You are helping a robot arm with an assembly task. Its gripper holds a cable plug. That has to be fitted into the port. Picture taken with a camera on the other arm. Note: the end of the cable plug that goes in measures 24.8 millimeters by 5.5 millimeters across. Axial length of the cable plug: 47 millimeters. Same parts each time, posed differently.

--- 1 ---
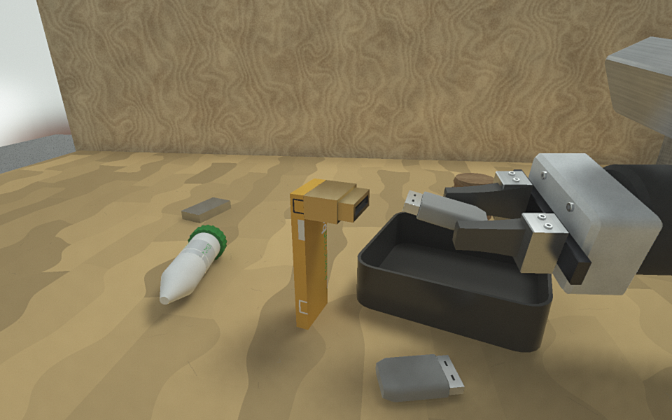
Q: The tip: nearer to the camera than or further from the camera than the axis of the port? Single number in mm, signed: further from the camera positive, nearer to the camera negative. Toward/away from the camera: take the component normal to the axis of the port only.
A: -3
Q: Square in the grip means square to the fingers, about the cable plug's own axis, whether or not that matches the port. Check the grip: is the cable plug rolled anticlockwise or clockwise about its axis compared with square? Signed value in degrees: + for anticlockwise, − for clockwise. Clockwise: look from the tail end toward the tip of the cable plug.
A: -11.0
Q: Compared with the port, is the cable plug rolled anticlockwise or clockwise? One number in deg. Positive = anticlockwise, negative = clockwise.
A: -2.4
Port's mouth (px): [361, 205]
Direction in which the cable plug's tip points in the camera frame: [-0.94, -0.30, 0.18]

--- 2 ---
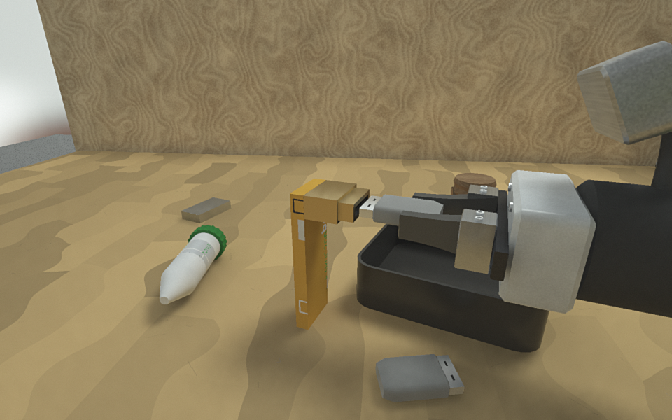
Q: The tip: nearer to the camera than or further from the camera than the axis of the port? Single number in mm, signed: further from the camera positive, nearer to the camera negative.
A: 0
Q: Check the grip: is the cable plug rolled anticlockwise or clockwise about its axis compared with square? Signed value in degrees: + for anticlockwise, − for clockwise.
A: 0.0
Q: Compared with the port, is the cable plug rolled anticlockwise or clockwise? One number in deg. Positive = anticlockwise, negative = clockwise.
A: 0.0
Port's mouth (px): [361, 205]
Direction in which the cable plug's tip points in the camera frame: [-0.92, -0.14, 0.36]

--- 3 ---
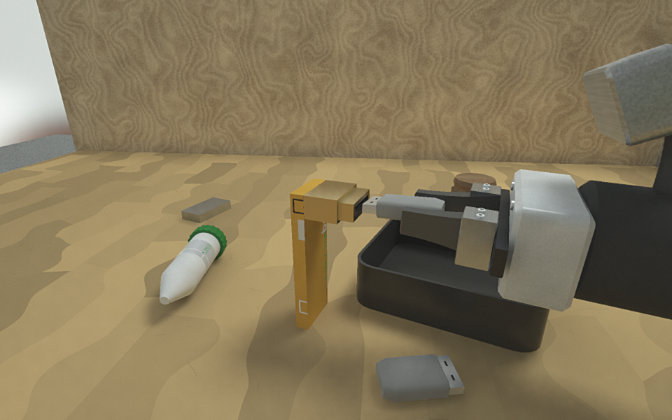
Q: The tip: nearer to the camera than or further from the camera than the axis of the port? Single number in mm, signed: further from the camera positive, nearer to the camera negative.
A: 2
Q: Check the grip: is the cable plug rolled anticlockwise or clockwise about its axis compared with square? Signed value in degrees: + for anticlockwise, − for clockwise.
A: -7.1
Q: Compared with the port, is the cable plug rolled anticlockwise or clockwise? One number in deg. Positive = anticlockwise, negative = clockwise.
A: -7.2
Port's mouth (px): [361, 205]
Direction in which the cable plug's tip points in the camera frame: [-0.94, -0.09, 0.34]

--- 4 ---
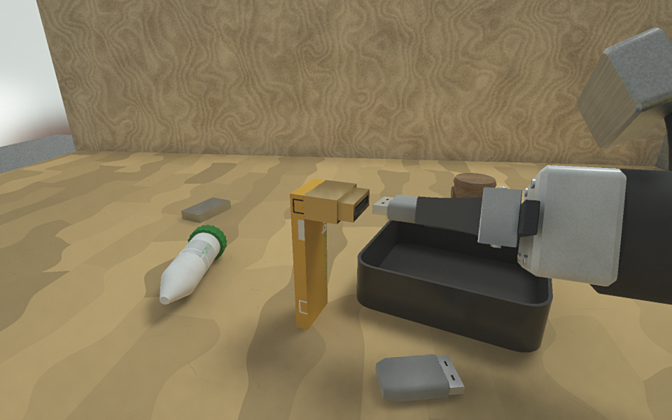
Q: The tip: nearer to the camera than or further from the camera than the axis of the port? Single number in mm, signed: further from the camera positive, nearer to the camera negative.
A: -5
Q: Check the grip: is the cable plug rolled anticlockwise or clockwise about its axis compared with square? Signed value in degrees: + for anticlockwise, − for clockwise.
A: 17.6
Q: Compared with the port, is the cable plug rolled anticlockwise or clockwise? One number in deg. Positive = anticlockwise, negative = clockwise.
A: -7.3
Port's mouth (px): [361, 205]
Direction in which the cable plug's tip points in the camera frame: [-0.93, -0.13, 0.35]

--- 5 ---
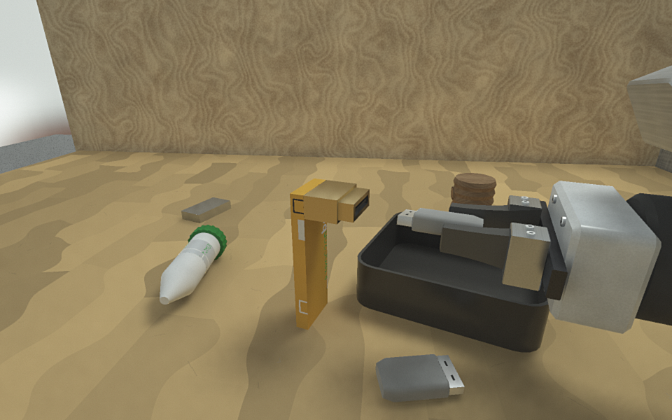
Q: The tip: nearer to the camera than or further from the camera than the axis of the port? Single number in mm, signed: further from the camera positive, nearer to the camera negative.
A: 1
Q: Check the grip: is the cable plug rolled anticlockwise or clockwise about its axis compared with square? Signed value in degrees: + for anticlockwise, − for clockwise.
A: -12.4
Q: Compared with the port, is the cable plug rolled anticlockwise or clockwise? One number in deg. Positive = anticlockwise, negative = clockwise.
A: -12.4
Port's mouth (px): [361, 205]
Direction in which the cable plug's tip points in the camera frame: [-0.93, -0.15, 0.35]

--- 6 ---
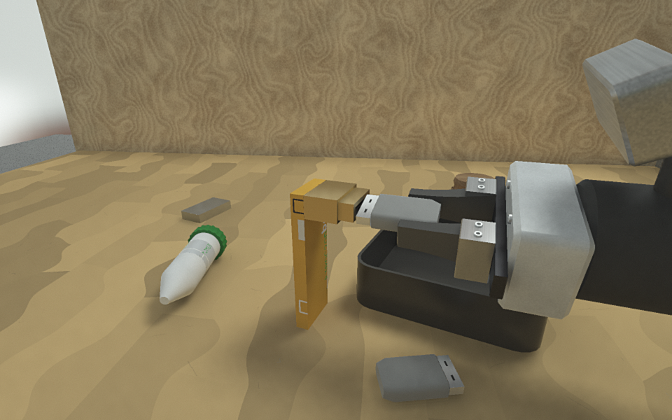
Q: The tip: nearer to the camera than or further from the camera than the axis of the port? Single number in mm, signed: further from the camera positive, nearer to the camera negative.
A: -5
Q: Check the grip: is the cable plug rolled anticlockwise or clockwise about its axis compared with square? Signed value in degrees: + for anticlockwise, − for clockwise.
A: 0.0
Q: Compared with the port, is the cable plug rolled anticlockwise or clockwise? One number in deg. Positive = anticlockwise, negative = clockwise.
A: 13.4
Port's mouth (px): [361, 205]
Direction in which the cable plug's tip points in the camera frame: [-0.94, -0.12, 0.32]

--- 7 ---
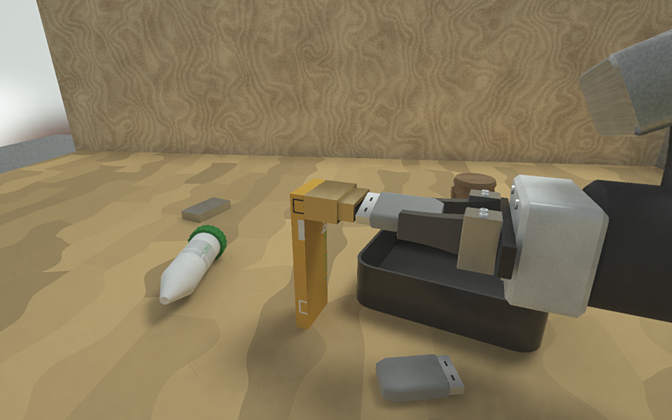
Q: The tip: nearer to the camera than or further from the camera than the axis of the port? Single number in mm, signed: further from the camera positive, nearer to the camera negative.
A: -11
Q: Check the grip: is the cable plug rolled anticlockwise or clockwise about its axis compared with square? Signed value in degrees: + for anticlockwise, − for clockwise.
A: 21.1
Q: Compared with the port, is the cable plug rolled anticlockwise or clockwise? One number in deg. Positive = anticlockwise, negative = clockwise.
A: 15.3
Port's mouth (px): [361, 205]
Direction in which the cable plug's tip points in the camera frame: [-0.93, -0.14, 0.35]

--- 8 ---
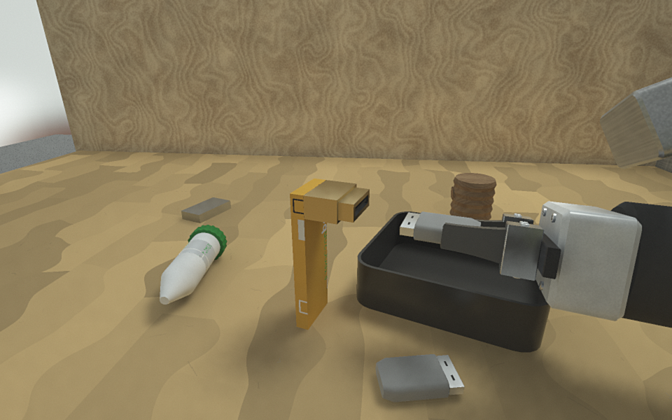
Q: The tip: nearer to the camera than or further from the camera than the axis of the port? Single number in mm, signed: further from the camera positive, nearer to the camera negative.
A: 17
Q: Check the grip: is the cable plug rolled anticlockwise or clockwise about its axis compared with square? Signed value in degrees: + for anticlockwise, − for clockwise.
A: 16.1
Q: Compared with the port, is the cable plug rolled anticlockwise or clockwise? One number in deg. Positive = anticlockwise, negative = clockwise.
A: 0.7
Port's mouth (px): [361, 205]
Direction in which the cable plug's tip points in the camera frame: [-0.93, -0.13, 0.35]
